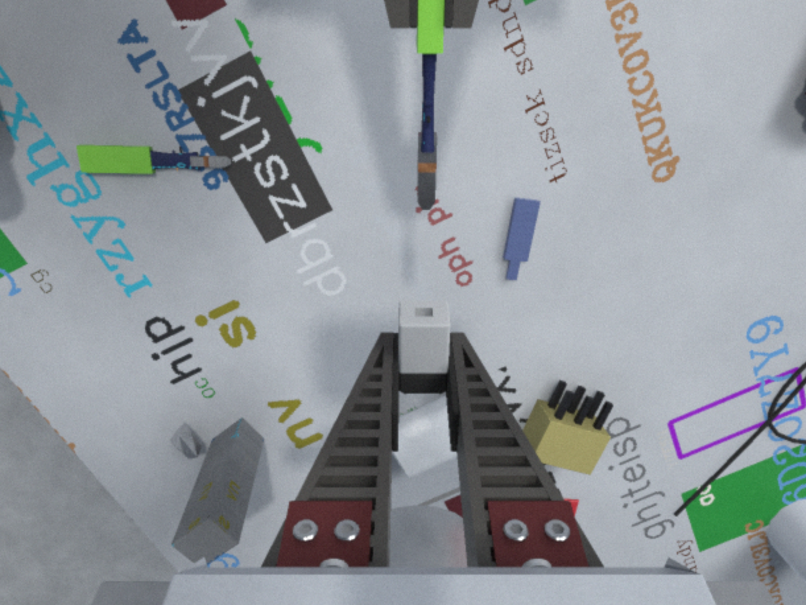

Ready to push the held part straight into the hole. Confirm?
Yes. It's lined up and straight, so push it straight in.

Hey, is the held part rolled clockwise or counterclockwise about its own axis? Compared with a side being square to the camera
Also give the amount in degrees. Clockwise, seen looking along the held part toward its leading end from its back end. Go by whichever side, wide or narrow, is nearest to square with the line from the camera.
Can't tell exactly from this view: probably between 9° clockwise and 27° counterclockwise. I'd look again from closer, or from another side.
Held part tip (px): (425, 208)
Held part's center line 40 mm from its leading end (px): (429, 19)
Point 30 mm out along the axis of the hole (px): (426, 204)
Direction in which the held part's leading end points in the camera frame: [0.00, 0.82, 0.57]
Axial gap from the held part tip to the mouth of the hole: 29 mm
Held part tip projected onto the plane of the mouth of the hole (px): (423, 312)
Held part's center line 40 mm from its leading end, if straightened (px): (429, 19)
